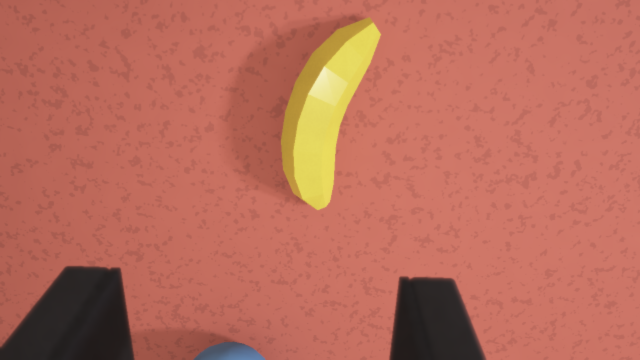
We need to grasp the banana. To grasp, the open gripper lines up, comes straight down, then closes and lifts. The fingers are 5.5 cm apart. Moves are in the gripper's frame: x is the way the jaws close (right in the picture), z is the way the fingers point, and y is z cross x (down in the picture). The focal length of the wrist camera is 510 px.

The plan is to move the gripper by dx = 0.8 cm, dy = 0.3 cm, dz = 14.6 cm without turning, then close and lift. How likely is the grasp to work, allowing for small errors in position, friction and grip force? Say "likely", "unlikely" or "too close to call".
too close to call
